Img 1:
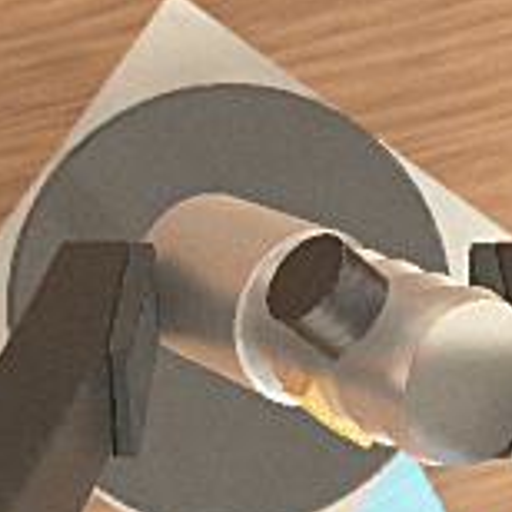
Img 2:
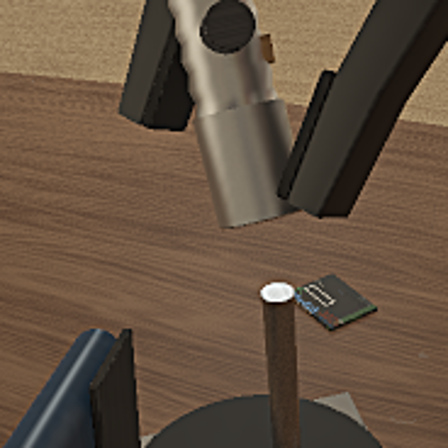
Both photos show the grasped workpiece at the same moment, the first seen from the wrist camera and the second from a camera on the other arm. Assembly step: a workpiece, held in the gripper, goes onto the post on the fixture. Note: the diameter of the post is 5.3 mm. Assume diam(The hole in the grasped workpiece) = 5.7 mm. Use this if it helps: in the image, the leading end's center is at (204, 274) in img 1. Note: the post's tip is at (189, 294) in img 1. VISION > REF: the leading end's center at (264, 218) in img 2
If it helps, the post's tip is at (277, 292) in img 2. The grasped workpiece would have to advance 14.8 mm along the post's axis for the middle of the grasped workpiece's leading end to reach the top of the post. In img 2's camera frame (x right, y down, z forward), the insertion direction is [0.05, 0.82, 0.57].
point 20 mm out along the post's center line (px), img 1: (209, 296)
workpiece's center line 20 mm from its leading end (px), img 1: (333, 326)
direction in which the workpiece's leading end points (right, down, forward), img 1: [-0.55, -0.20, 0.81]
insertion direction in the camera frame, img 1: [-0.15, 0.01, 0.99]
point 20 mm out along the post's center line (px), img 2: (271, 183)
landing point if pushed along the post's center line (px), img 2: (269, 297)
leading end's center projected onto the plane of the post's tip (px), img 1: (190, 274)

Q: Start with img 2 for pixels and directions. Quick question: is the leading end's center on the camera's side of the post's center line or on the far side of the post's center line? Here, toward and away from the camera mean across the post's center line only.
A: camera's side

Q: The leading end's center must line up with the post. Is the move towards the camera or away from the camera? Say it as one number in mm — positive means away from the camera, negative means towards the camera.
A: +1.4

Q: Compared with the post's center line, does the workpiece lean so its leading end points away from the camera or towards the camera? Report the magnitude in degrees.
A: 26° towards

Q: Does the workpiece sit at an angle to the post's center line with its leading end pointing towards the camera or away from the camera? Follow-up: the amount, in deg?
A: 26° towards

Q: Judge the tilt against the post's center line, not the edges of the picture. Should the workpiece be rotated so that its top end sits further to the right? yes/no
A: yes

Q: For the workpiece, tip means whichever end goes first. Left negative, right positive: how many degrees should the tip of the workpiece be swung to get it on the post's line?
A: -10°
